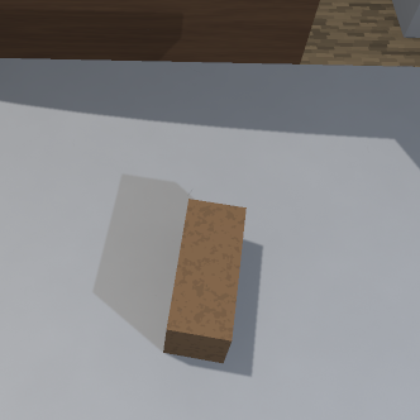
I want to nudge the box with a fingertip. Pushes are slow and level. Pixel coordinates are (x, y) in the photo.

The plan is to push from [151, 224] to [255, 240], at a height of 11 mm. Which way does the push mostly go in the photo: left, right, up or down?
right

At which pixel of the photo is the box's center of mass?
[205, 278]

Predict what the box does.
It slides, and turns clockwise by about 50° (seen from above).
